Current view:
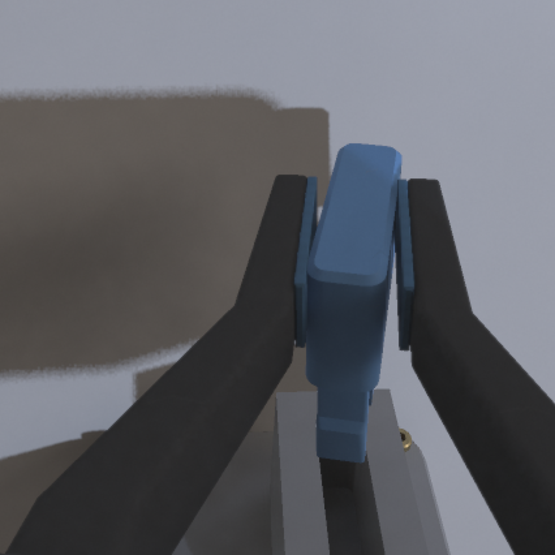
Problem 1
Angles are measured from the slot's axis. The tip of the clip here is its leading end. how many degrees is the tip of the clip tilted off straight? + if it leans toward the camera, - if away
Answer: -5.1°
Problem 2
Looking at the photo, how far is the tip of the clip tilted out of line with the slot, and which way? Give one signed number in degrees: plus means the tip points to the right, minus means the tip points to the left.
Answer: 2.8°
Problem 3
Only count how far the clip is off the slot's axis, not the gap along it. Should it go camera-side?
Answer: Yes.
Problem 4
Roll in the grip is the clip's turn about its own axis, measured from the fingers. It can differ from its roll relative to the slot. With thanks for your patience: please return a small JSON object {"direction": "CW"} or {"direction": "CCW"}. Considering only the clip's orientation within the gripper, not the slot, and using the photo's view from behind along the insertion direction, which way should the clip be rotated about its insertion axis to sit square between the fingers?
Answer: {"direction": "CCW"}
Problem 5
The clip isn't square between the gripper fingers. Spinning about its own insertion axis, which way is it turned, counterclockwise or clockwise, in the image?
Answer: clockwise
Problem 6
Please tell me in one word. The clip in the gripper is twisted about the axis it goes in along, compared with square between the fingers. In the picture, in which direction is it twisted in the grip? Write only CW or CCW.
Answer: CW
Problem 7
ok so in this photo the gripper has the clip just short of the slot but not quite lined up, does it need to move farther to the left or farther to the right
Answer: farther to the right
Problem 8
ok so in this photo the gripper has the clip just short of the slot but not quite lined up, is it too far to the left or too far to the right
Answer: too far to the left
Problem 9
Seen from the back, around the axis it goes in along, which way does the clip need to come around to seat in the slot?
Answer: Counterclockwise
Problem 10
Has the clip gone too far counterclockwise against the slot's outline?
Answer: No
